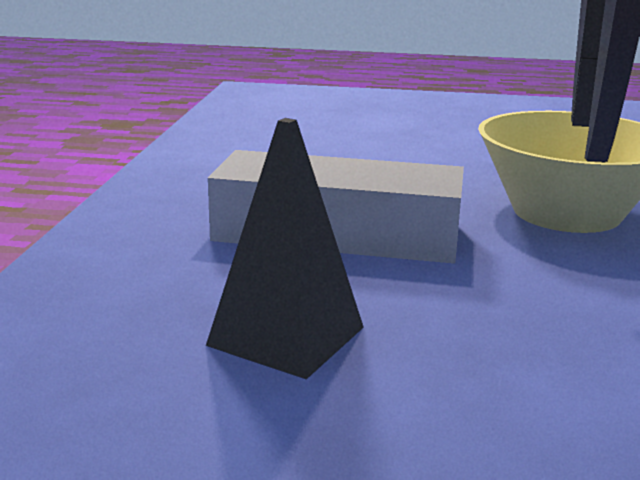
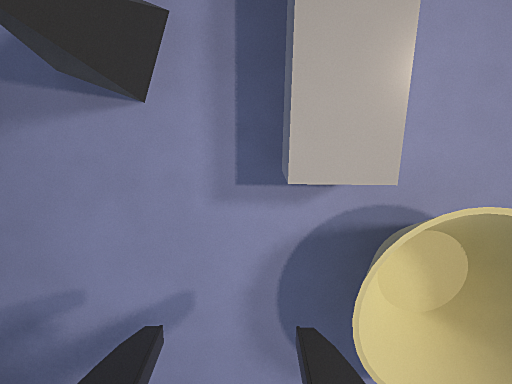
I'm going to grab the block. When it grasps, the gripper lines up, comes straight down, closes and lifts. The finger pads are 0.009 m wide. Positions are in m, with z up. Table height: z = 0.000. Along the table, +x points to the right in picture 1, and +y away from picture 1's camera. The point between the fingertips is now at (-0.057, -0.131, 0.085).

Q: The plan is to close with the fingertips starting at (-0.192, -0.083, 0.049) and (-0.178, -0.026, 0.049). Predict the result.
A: The fingers miss it, and close on air.
